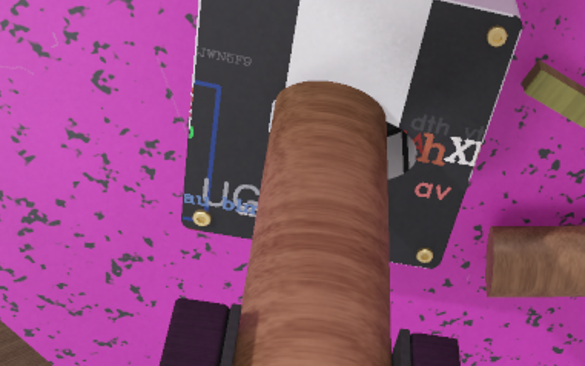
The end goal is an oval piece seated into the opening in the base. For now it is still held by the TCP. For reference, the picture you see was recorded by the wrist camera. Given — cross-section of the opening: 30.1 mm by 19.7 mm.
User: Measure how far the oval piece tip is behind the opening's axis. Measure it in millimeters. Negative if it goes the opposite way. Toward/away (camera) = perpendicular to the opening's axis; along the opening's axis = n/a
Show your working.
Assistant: Leading end at (331, 113), opening at (359, 148)
Gap along the axis ≈ 1.3 mm
Pushed straight in, it lands at (331, 110)
Its miss has a component of 36.2 px toward the viewer
Scale that way ≈ 3.45 px/mm
Offset = 36.2 / 3.45 = 10.5 mm
Answer: -10.5
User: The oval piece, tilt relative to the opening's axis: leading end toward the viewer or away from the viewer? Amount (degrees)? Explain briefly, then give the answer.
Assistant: Leading end at (331, 113)
50 mm back along its center line: (322, 242)
If it were straight, that would be at (322, 242)
The difference has a component of 0.0 px away from the viewer
At about 3.84 px/mm, that's 0.0 / 3.84 = 0.0 mm
Its tail end leans asin(0.0 / 50) = 0° that way
Answer: 0°
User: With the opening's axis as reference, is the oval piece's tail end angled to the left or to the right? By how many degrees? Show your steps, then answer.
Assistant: Leading end at (331, 113)
50 mm back along its center line: (322, 242)
If it were straight, that would be at (322, 242)
The difference has a component of 0.0 px to the left
At about 4.99 px/mm, that's 0.0 / 4.99 = 0.0 mm
Its tail end leans asin(0.0 / 50) = 0° that way
Answer: 0°
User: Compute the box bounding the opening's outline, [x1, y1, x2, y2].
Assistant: [300, 113, 416, 181]
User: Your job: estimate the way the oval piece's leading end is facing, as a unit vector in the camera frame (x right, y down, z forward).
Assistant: [-0.04, -0.67, 0.74]
